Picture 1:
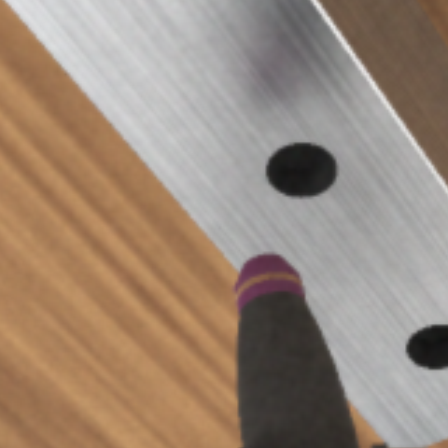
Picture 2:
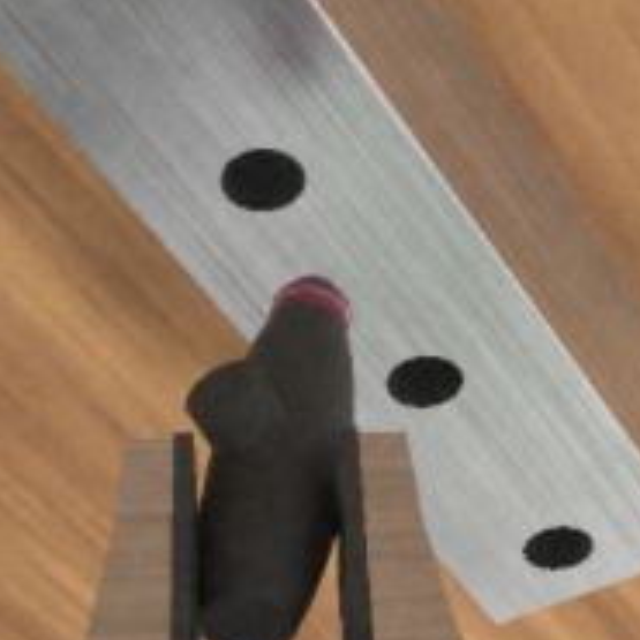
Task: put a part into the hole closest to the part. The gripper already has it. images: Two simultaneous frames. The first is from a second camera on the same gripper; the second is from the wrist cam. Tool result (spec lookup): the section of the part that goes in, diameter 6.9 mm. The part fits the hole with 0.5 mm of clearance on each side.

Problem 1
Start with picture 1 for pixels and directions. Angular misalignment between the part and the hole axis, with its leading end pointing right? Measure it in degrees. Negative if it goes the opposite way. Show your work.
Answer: Leading end at (264, 267)
20 mm back along its center line: (298, 434)
If it were straight, that would be at (264, 414)
The difference has a component of 33.5 px right
At about 10.61 px/mm, that's 33.5 / 10.61 = 3.2 mm
Its rear end leans asin(3.2 / 20) = 9° that way, so its leading end points left
So: -9
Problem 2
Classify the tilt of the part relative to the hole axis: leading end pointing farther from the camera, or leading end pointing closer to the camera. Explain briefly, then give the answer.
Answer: Leading end at (264, 267)
20 mm back along its center line: (298, 434)
If it were straight, that would be at (264, 414)
The difference has a component of 25.4 px farther from the camera
At about 7.04 px/mm, that's 25.4 / 7.04 = 3.6 mm
Its rear end leans asin(3.6 / 20) = 10° that way, so its leading end points closer to the camera
So: Closer
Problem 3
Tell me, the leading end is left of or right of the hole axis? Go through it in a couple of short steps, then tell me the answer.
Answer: Leading end at (264, 267), hole at (301, 170)
Gap along the axis ≈ 15.2 mm
Pushed straight in, it lands at (264, 171)
Its miss has a component of 37.6 px left
Scale that way ≈ 9.17 px/mm
Offset = 37.6 / 9.17 = 4.1 mm
So: Left
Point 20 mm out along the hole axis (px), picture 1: (305, 298)
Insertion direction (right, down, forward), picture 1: [-0.04, -0.68, 0.73]
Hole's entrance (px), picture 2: (263, 180)
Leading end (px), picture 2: (314, 297)
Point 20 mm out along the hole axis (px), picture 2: (267, 339)
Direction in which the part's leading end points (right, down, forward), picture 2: [0.11, -0.53, 0.84]
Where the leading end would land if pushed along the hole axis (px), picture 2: (307, 179)
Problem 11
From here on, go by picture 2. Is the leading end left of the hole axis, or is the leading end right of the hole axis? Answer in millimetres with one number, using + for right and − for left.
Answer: 4.1
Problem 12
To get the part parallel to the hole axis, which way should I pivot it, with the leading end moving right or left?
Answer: Left
